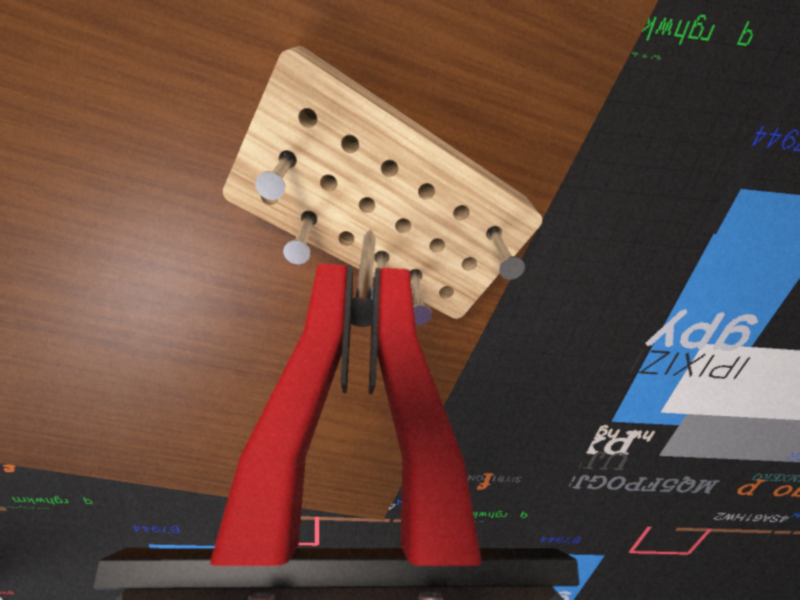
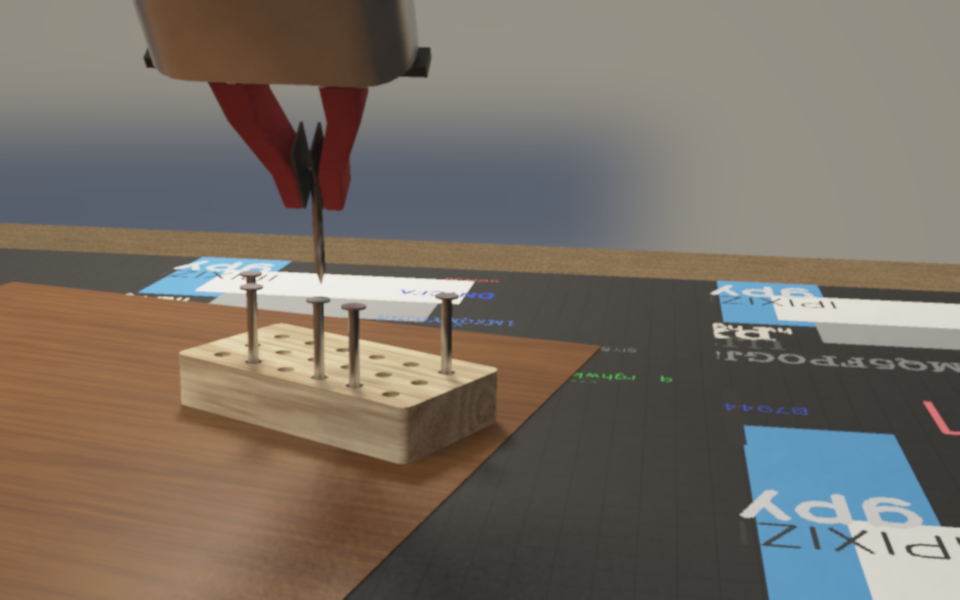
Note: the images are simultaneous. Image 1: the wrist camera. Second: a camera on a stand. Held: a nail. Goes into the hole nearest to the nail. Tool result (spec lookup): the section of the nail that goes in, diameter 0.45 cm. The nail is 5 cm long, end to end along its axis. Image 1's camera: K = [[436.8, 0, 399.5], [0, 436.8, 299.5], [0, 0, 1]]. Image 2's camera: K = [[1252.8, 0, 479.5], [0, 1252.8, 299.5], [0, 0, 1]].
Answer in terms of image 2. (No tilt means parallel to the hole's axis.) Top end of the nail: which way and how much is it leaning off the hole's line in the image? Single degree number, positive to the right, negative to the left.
-2.0°
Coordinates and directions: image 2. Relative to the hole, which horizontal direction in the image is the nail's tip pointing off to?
Right
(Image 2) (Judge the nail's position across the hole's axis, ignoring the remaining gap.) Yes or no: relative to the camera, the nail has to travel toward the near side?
Yes
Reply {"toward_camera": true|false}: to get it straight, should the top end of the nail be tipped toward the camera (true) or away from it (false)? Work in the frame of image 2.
{"toward_camera": false}
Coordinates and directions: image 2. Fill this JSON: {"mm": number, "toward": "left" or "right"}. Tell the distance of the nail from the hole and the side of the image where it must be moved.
{"mm": 2.8, "toward": "left"}
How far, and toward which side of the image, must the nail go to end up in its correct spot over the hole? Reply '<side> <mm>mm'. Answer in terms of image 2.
left 2.8mm
